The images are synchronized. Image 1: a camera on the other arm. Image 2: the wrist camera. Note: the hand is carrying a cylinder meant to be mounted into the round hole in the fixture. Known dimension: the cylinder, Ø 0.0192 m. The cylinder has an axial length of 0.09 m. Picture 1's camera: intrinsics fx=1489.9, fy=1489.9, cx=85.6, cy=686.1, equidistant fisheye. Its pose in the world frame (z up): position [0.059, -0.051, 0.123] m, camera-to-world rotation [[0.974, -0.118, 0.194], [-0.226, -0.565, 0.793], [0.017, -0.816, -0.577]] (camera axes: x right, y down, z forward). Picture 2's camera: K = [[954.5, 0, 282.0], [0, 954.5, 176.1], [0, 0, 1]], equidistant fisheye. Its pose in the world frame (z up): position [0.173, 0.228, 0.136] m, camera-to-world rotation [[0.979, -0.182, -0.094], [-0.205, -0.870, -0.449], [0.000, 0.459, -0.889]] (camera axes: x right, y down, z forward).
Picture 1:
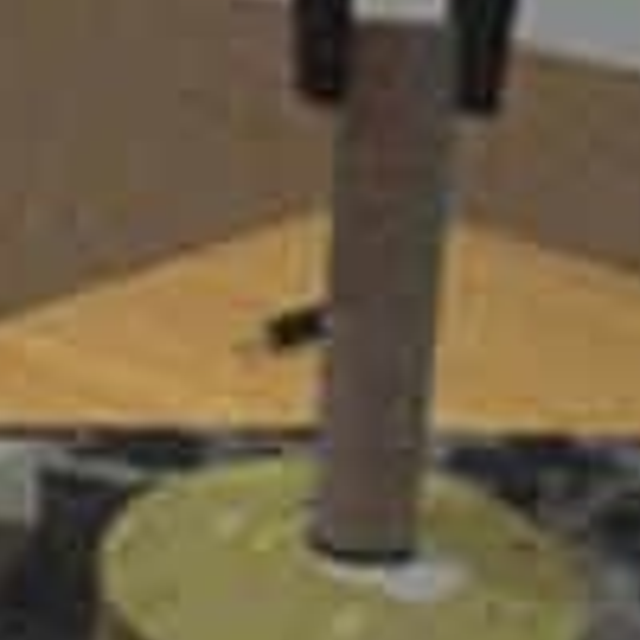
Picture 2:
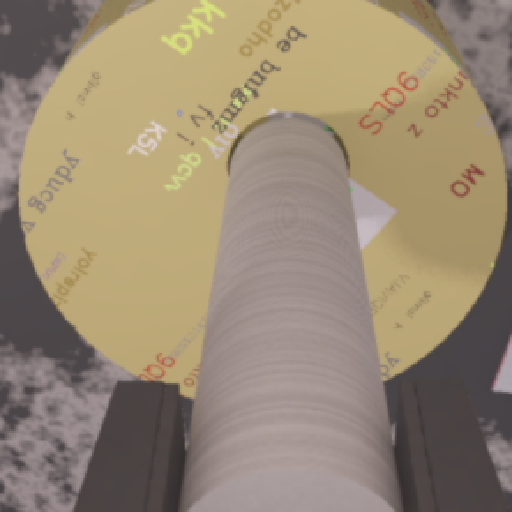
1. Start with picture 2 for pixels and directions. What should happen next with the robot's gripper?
Swing the cylinder's tail end 7 degrees farther from the camera, pivoting on its tip. Move the cylinder 1 mm closer to the camera. Then push it straight in.
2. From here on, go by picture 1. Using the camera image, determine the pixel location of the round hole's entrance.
(361, 538)
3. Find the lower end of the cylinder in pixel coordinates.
(362, 533)
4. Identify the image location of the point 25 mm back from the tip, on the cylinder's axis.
(374, 398)
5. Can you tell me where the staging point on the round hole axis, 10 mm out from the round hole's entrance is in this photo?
(367, 488)
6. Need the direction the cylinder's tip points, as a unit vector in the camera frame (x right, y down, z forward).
[-0.01, 0.88, 0.48]
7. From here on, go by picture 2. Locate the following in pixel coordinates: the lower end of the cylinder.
(288, 174)
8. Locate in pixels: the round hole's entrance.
(288, 167)
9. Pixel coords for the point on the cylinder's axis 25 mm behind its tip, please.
(288, 236)
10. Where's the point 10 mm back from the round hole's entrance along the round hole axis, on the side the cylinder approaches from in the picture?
(288, 196)
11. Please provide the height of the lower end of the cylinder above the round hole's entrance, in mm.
1
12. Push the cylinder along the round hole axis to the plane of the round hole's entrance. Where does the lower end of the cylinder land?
(288, 170)
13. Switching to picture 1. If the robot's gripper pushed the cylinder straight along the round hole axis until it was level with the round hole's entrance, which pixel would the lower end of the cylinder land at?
(362, 539)
